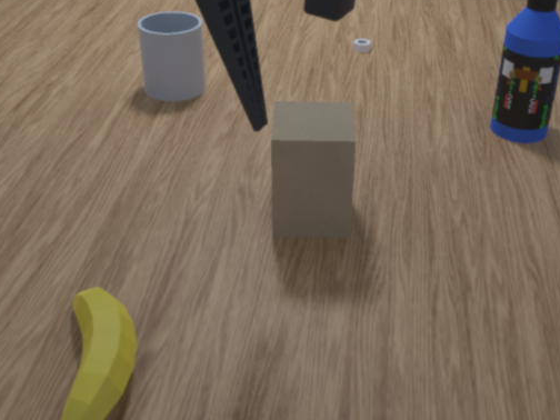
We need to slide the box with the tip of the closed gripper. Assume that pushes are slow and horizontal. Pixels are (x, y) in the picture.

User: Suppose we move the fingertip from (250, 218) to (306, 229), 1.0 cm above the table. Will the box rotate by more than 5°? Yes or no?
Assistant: Yes
